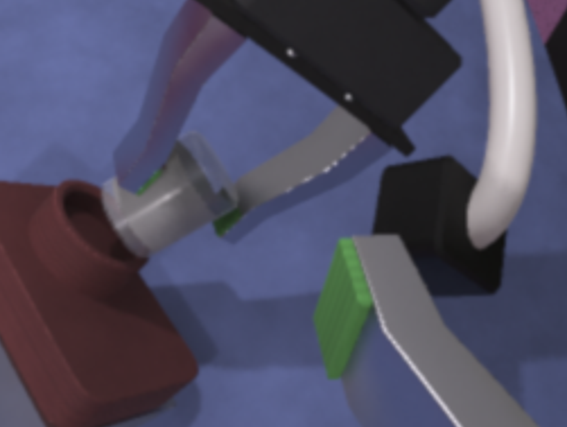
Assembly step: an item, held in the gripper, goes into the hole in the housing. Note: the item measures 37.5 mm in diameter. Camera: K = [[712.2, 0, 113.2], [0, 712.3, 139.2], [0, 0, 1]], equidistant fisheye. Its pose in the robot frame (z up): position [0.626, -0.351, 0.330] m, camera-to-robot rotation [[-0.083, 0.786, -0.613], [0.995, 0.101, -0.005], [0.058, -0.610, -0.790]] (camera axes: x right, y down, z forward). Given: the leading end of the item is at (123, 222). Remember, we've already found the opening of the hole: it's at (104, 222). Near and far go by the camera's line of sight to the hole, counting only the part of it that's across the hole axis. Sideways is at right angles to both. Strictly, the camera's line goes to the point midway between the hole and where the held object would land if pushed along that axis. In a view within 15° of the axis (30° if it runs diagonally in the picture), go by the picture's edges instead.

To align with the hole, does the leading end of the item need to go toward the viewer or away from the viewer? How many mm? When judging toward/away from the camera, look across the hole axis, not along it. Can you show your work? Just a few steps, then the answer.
Leading end at (123, 222), hole at (104, 222)
Gap along the axis ≈ 8.1 mm
Pushed straight in, it lands at (112, 234)
Its miss has a component of 3.3 px toward the viewer
Scale that way ≈ 1.08 px/mm
Offset = 3.3 / 1.08 = 3.1 mm
Answer: away, 3.1 mm
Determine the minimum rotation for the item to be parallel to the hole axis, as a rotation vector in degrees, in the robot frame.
[17, 2, 6]
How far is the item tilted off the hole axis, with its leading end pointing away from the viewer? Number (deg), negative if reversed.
-9
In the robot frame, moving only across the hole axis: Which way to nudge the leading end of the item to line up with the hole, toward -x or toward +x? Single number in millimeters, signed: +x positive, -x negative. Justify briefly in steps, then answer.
Move to the right ≈ -6.1 mm, along [0.52, 0.80, -0.31]
Move away from the viewer ≈ 3.1 mm, along [-0.78, 0.29, -0.56]
x: -6.1 × 0.52 + 3.1 × -0.78 = -5.6 mm
Answer: -5.6
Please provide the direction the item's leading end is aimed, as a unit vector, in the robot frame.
[0.32, -0.77, -0.56]
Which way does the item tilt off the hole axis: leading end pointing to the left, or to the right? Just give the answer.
left
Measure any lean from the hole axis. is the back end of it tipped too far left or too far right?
right
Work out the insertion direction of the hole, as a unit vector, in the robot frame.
[0.36, -0.53, -0.77]
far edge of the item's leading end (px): (130, 212)
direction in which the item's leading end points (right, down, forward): [-0.82, 0.51, 0.25]
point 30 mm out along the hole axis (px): (146, 176)
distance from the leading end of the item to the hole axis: 6.8 mm
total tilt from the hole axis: 18 degrees
